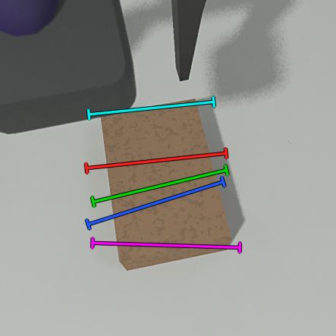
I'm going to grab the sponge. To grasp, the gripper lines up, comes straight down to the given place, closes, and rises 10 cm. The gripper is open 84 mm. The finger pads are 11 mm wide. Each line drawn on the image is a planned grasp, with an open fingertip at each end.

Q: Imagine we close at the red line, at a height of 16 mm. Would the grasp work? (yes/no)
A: yes
